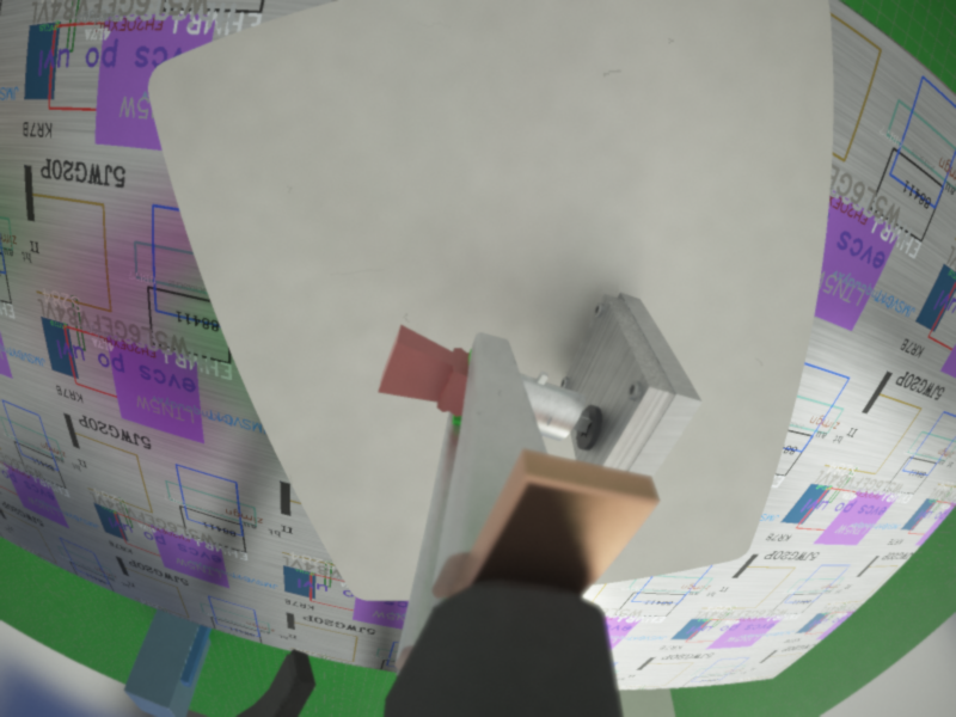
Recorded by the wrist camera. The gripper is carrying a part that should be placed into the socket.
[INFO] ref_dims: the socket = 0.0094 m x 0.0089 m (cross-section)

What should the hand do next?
Swing the part's back end 3 degrees toward the bottom of the picture and 5 degrees away from the viewer, pivoting on its tip. Shift the part 1.2 mm toward the bottom of the picture. Then slide it straight in.
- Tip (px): (585, 423)
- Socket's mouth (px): (586, 427)
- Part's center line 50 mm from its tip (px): (456, 381)
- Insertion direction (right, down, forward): [0.95, 0.26, 0.15]
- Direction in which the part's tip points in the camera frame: [0.92, 0.32, 0.22]
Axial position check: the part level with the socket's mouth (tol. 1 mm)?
Yes
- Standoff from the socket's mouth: 0.6 mm
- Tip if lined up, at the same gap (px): (584, 426)
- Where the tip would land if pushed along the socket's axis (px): (587, 423)
